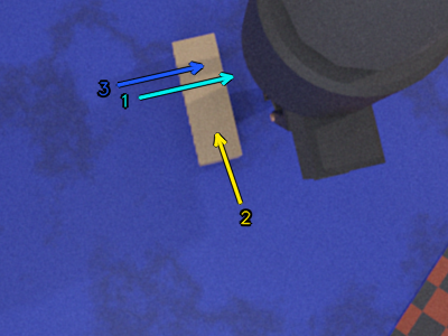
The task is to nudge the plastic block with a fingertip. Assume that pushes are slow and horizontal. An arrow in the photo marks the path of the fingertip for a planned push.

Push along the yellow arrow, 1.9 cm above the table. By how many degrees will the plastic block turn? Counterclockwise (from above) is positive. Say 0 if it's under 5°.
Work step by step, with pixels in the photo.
The push goes from (240, 202) to (217, 135).
In the photo, it goes mostly up.
The center of mass is at (206, 102).
The push's line passes through the center of mass.
Pushing up, through the center of mass, slides it with almost no turn.
Answer: 0
